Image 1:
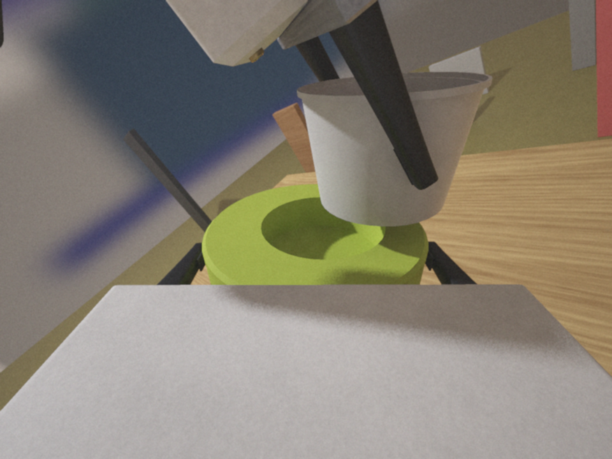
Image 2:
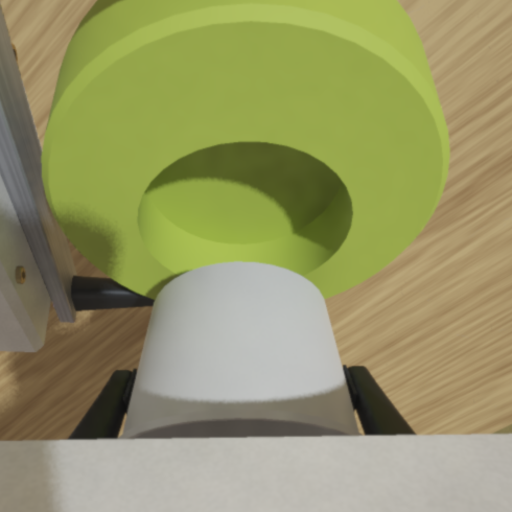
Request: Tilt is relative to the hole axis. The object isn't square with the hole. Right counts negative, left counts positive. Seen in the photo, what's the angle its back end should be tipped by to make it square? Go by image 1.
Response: -3°

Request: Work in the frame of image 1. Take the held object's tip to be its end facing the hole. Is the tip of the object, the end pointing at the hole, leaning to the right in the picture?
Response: Yes

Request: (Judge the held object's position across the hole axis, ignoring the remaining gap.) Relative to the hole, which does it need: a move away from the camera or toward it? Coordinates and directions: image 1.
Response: toward

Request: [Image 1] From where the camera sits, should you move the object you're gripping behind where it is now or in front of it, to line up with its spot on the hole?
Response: In front

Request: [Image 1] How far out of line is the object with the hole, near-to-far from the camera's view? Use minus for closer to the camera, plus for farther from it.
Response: +6 mm

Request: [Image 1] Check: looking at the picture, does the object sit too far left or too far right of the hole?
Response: Too far right

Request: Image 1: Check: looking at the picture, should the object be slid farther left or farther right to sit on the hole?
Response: Farther left
